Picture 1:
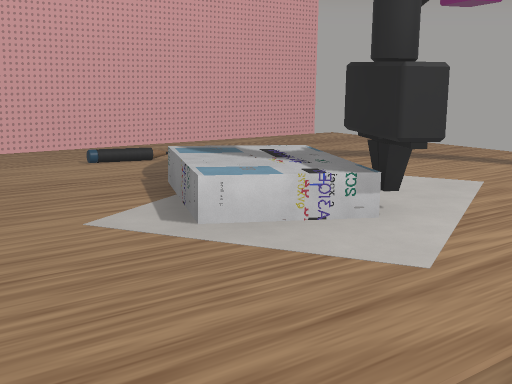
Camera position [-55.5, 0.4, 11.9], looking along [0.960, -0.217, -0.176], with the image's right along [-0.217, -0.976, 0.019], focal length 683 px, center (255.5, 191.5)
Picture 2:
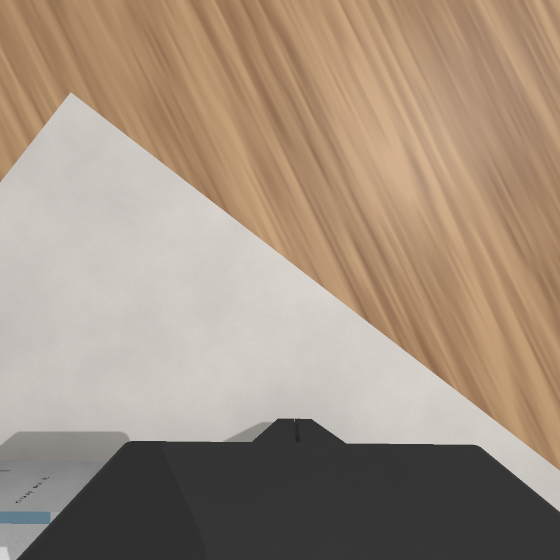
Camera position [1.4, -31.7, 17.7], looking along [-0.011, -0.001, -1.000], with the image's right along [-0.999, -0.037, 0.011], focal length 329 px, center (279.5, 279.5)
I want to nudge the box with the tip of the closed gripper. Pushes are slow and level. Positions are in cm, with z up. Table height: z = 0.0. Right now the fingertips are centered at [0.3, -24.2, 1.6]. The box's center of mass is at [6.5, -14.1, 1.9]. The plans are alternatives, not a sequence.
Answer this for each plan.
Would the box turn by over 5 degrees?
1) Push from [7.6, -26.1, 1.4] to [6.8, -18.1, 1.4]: No
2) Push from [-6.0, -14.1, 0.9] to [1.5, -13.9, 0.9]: No
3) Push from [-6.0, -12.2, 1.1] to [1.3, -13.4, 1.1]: No
